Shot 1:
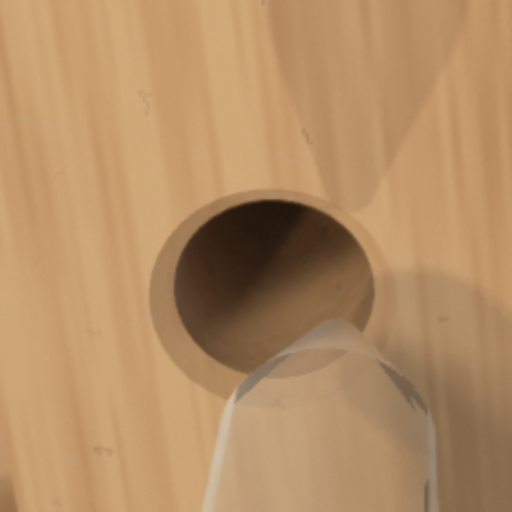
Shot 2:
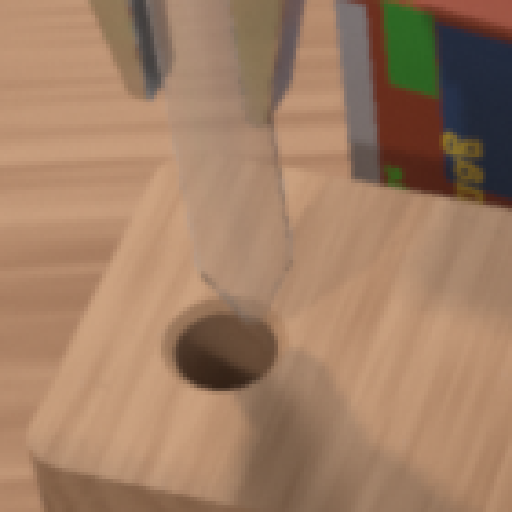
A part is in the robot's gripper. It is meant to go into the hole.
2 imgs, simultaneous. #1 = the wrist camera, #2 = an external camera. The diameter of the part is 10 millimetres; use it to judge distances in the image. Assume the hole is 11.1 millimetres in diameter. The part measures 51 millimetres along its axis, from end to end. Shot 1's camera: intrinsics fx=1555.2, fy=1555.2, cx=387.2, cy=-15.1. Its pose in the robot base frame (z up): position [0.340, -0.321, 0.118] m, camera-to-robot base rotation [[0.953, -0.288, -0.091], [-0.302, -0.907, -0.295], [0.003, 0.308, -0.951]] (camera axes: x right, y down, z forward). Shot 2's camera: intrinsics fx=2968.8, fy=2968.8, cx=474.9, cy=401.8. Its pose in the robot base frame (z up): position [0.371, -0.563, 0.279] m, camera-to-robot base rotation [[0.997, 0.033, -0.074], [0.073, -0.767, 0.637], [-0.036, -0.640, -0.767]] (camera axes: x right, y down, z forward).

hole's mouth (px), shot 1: (272, 301)
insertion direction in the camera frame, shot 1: [0.00, -0.31, 0.95]
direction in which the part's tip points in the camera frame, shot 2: [0.06, 0.64, 0.76]
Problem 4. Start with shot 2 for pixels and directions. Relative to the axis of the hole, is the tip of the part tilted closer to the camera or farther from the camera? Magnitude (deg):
0°
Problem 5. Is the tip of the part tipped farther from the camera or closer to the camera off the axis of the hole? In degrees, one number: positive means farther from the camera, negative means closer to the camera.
0
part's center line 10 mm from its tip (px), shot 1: (325, 457)
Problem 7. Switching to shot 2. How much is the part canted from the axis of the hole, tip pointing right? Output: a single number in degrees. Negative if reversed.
1
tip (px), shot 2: (254, 314)
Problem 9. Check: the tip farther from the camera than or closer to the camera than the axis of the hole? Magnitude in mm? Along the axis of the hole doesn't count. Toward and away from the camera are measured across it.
closer, 1.3 mm
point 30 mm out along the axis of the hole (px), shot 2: (194, 143)
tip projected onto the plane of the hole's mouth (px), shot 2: (259, 347)
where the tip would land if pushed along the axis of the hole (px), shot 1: (339, 289)
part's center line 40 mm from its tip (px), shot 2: (206, 31)
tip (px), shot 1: (336, 340)
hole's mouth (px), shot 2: (224, 343)
